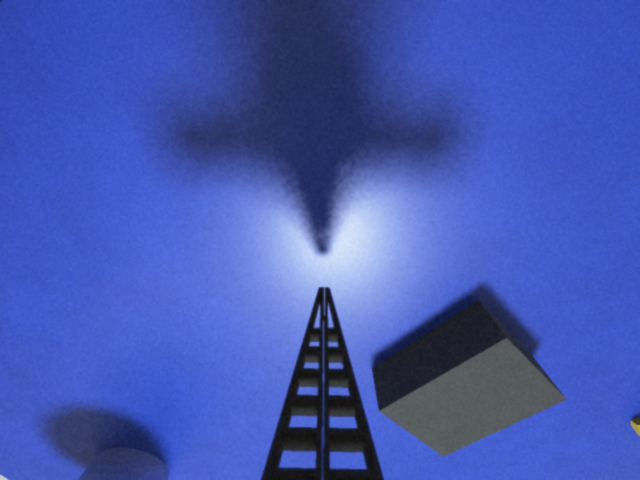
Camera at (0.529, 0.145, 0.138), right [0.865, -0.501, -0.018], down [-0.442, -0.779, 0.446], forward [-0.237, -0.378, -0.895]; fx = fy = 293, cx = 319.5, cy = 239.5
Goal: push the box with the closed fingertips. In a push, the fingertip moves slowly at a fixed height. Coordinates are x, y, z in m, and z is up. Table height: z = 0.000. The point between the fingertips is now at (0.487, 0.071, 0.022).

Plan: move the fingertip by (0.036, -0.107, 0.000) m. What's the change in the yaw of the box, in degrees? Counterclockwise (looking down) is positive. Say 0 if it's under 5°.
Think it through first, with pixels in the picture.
The push goes from (324, 291) to (467, 396).
In the picture, it goes mostly right.
The center of mass is at (460, 382). Projected to the push's height, it's at (465, 393).
The push's line passes through the center of mass.
Pushing right, through the center of mass, slides it with almost no turn.
Answer: 0
